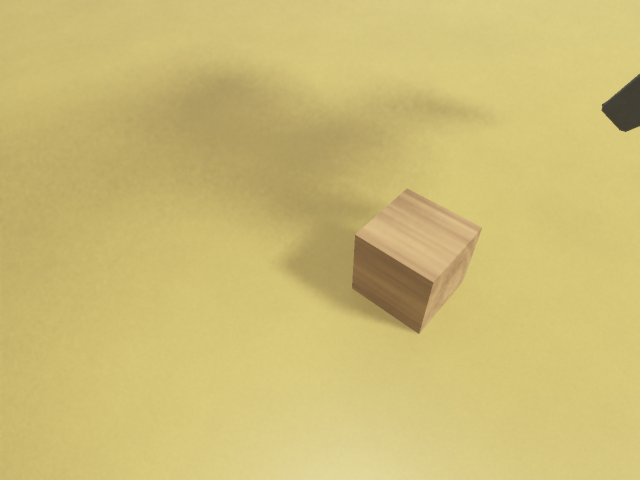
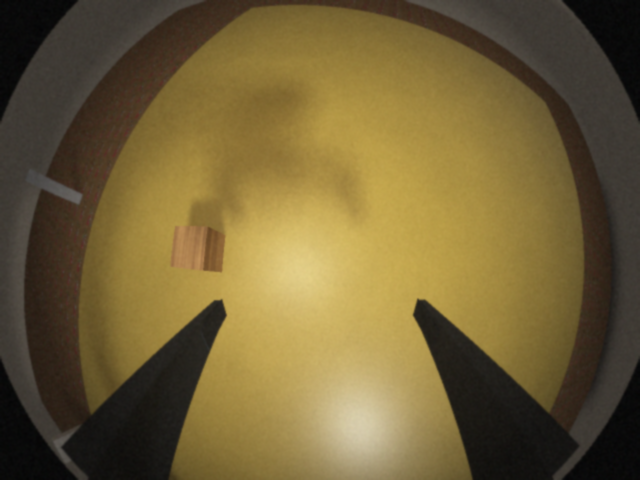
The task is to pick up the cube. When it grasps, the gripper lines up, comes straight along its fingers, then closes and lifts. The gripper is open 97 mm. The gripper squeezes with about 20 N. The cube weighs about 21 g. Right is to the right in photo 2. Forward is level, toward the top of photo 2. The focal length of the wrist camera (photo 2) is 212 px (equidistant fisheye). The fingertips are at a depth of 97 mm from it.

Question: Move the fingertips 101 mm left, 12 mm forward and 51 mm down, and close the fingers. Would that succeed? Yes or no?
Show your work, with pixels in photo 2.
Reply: Open fingertips: (155, 275) and (249, 282)
Their height above the table: 17 mm
Way in: clear.
Between the pads: nothing. They close 3 mm to the side of it.
Answer: No

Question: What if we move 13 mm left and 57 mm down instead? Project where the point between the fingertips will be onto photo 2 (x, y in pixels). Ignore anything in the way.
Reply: (302, 299)

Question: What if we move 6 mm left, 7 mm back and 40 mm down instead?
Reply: (310, 313)
